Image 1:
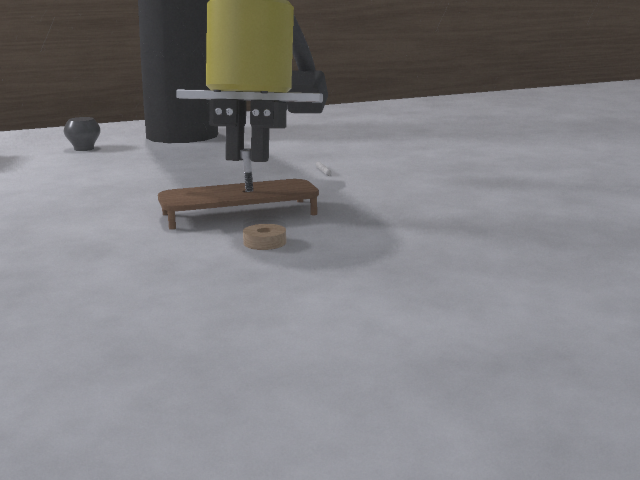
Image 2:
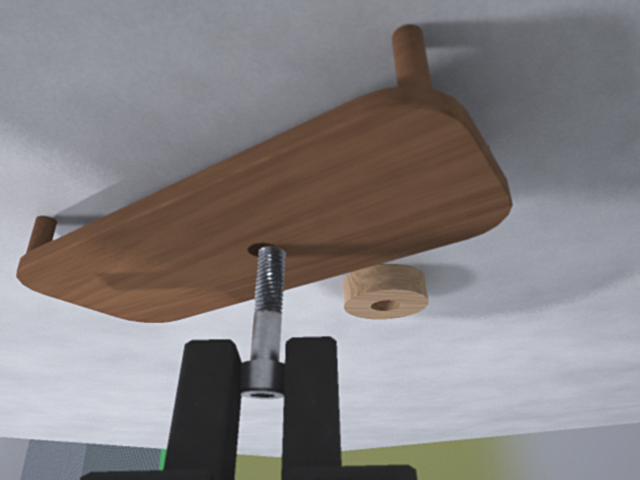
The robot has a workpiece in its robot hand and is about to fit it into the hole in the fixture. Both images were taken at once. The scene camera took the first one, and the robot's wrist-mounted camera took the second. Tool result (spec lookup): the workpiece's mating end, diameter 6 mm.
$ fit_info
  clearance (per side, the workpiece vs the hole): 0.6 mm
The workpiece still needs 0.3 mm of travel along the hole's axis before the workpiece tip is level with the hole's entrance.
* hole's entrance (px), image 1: [247, 191]
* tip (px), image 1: [249, 191]
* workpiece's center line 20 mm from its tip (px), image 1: [247, 163]
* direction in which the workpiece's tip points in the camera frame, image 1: [0.05, 0.95, 0.31]
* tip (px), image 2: [272, 251]
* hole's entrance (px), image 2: [264, 250]
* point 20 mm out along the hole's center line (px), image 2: [260, 340]
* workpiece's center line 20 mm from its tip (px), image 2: [266, 341]
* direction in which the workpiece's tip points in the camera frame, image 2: [0.02, -0.88, 0.47]
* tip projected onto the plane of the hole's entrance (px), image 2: [272, 250]
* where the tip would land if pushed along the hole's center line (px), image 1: [249, 191]
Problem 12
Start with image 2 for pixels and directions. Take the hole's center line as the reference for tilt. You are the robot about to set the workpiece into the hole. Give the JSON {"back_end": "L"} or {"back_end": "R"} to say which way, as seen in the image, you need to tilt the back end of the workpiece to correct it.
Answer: {"back_end": "R"}
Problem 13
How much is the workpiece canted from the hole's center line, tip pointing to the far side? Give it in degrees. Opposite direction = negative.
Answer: 0
